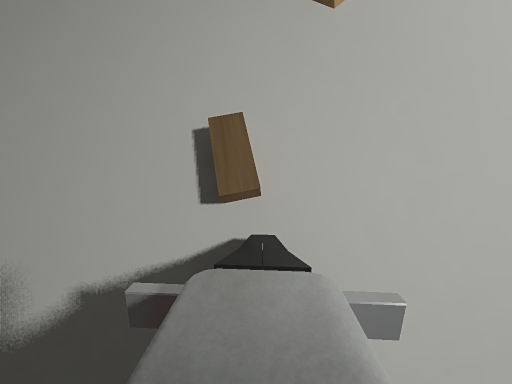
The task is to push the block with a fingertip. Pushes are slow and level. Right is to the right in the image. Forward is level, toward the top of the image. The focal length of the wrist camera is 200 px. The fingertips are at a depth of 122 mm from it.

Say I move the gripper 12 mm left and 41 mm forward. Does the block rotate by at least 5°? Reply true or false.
false

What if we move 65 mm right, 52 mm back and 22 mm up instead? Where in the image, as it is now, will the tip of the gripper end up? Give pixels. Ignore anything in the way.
(425, 370)
